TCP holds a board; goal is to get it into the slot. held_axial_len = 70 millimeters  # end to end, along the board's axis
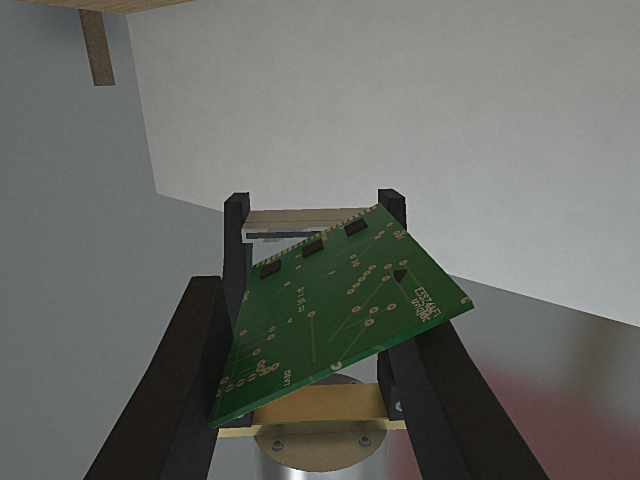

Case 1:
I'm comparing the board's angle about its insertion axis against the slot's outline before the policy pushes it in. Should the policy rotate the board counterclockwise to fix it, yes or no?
No.

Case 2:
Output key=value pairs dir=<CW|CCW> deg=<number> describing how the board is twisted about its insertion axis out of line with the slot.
dir=CCW deg=26

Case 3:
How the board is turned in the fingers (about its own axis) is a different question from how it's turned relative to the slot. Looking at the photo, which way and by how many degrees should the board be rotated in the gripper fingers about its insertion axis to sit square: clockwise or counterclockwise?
clockwise, 26°

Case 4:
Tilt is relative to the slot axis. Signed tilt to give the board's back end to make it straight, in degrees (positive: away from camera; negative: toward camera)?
+2°
